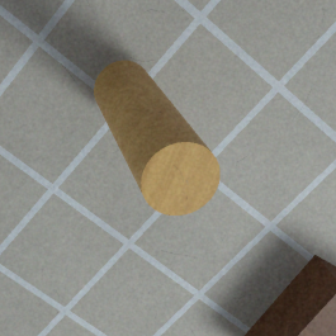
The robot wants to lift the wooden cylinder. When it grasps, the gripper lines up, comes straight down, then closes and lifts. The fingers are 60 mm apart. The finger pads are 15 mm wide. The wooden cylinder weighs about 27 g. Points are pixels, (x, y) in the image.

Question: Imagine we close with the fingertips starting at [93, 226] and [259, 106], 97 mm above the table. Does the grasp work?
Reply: Yes
